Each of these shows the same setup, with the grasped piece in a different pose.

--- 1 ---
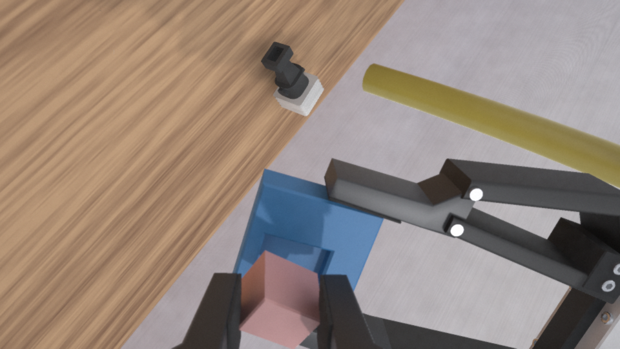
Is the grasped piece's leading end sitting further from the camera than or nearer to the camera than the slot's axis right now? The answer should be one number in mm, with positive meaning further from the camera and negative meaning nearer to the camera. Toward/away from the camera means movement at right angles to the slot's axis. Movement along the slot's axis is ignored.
-2.6
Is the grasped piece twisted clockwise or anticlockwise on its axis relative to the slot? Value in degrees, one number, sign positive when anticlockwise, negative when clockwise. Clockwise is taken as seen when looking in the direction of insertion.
-16
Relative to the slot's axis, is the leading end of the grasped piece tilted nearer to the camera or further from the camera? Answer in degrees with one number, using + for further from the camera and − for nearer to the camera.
-13
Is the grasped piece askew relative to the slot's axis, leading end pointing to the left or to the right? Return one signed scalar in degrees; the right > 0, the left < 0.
-1
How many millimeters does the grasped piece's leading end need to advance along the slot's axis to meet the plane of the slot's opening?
9.4 mm

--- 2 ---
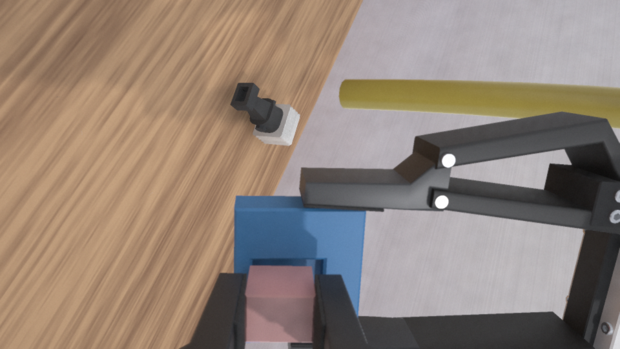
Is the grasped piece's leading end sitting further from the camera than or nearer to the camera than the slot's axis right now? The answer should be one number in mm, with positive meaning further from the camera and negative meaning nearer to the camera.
-1.3
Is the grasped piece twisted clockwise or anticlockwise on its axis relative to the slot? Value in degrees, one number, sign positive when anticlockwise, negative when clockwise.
0
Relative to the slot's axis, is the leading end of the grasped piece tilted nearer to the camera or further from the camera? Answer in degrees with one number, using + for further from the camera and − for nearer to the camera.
1
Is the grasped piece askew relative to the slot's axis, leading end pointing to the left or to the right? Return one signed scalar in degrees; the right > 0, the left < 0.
4
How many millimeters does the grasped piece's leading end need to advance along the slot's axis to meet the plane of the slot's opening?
1.2 mm

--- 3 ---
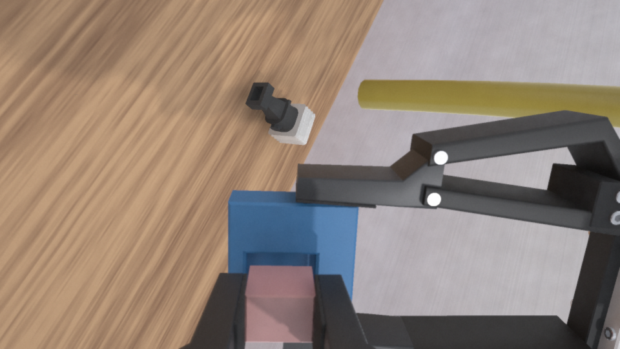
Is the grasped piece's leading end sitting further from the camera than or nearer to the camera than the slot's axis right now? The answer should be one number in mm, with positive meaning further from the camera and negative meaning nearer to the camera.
0.0
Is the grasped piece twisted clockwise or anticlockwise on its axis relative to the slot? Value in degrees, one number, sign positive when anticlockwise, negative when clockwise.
0
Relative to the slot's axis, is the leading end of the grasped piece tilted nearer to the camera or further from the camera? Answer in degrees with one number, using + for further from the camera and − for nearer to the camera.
0
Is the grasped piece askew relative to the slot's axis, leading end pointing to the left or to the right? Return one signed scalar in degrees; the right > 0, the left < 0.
0
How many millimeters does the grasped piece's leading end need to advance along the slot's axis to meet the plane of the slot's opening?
4.4 mm

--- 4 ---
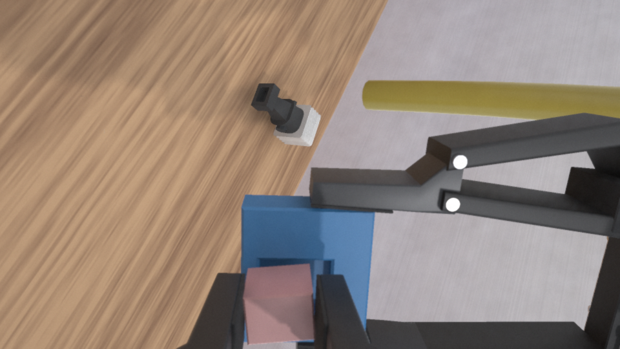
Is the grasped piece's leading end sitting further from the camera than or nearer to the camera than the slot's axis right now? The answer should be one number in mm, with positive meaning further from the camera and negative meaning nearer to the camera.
-0.6
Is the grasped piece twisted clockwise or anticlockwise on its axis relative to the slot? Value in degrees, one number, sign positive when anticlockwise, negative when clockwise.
6
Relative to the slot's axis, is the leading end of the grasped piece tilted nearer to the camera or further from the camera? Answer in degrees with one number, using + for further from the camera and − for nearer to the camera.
0
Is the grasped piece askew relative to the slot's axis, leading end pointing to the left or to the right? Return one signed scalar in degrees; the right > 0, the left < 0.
0
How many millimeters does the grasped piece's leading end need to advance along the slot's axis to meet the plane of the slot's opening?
0.2 mm
